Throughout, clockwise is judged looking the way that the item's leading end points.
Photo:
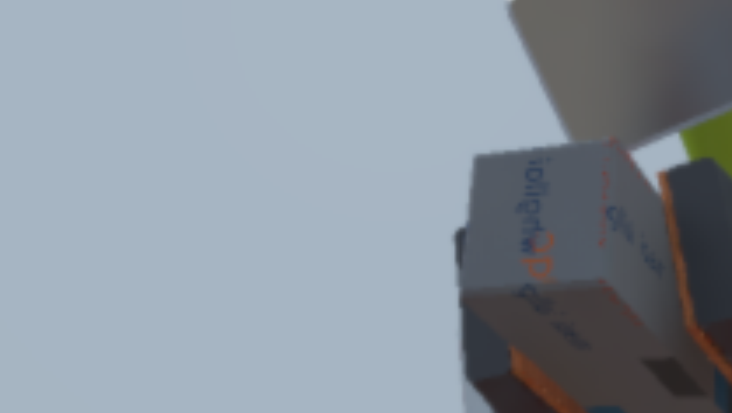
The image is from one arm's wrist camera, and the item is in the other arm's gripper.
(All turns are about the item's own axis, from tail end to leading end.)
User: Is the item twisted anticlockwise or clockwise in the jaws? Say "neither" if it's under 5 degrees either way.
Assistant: Anticlockwise
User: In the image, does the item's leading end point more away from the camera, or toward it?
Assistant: Toward
